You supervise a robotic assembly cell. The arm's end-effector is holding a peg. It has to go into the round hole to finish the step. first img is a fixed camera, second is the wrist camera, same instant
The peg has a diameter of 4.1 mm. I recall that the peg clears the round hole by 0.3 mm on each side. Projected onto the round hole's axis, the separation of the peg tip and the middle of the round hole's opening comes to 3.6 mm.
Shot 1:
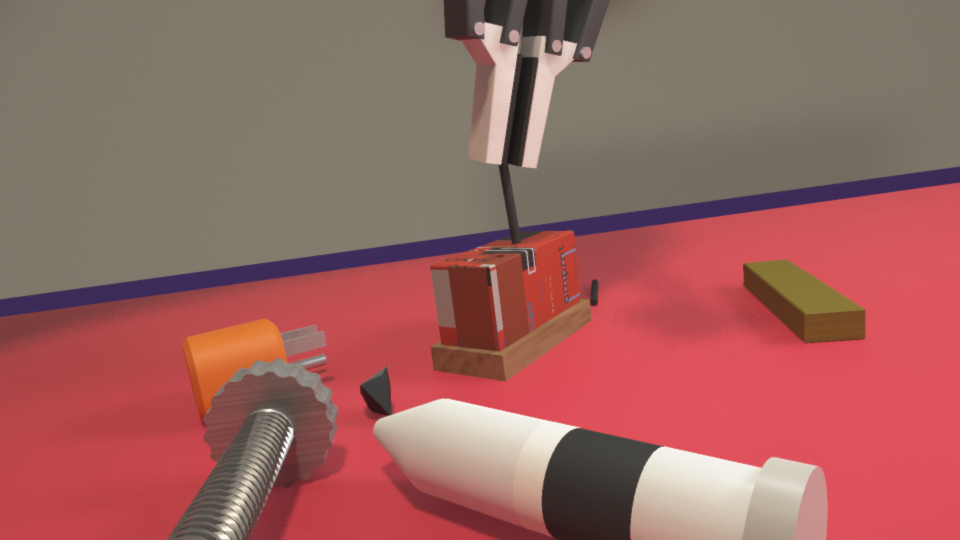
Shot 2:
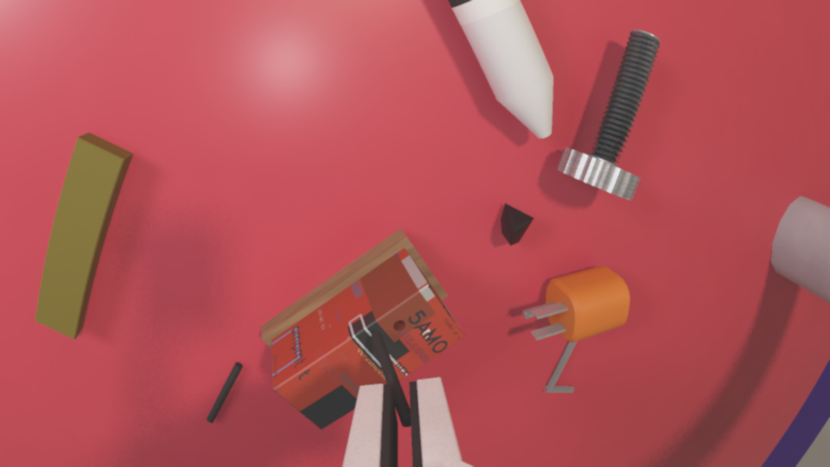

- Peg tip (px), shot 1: (516, 243)
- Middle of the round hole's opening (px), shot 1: (498, 256)
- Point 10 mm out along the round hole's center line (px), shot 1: (495, 233)
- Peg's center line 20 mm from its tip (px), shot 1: (508, 197)
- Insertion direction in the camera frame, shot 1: [0.12, 0.97, 0.22]
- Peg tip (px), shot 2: (376, 336)
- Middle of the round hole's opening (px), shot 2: (399, 325)
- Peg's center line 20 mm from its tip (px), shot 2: (389, 373)
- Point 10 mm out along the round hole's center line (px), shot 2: (406, 340)
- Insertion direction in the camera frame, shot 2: [-0.27, -0.36, 0.90]
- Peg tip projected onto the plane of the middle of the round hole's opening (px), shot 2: (374, 330)
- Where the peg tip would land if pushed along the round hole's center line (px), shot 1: (517, 252)
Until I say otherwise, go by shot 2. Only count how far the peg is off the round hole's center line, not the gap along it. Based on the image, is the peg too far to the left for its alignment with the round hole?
Yes
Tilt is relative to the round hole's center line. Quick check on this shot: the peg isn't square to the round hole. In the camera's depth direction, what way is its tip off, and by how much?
Toward the camera, 6°
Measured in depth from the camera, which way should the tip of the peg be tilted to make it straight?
Away from the camera
